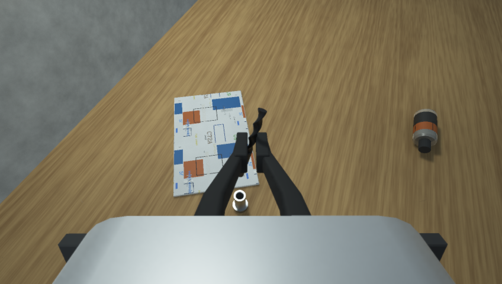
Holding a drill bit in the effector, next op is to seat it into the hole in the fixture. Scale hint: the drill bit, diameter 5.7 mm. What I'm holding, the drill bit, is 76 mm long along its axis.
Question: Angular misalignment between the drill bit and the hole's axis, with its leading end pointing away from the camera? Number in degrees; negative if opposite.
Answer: +1

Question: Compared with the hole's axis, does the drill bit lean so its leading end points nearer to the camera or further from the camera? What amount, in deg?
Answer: 1° further

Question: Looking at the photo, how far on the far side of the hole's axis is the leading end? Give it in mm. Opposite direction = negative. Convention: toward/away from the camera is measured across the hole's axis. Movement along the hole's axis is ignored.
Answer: -4.3

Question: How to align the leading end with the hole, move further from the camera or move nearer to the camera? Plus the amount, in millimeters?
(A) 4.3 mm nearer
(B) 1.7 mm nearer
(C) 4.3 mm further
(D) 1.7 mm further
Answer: C
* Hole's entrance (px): (239, 195)
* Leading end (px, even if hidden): (240, 174)
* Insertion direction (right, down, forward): [0.00, 0.59, 0.81]
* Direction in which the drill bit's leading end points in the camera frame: [-0.20, 0.58, 0.79]
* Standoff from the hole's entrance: 48.2 mm
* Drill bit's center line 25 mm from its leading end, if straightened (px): (239, 157)
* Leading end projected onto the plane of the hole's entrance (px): (241, 199)
